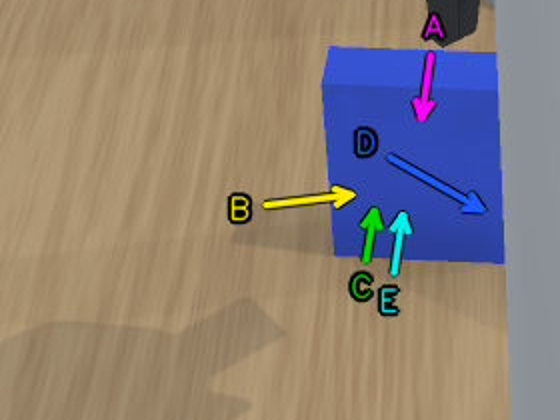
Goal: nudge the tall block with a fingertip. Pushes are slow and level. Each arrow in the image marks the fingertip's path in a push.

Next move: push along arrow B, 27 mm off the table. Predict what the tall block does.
It slides along with almost no turn.
